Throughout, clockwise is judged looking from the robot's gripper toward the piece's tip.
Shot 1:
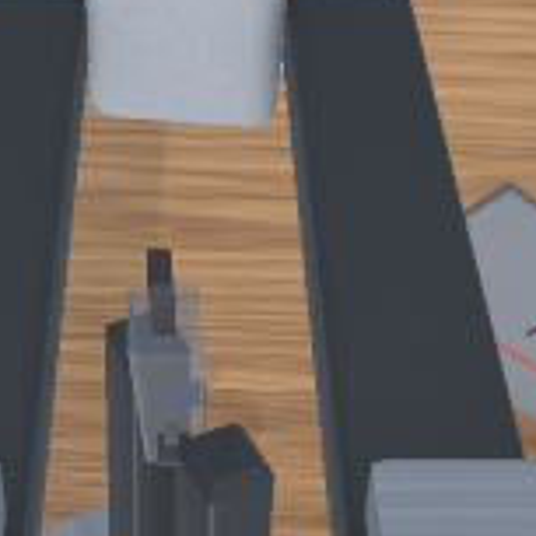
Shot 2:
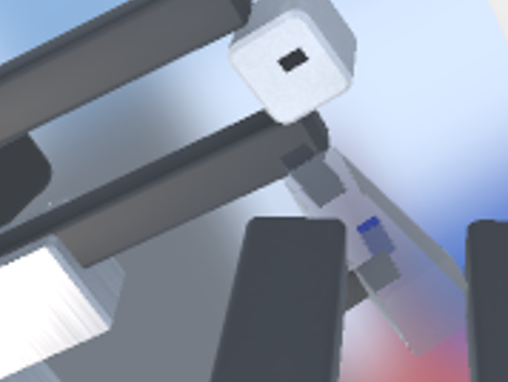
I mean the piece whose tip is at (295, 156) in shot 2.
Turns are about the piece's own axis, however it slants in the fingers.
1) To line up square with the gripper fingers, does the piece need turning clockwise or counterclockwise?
clockwise

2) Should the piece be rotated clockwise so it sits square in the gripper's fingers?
yes

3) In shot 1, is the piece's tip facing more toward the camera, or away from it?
toward
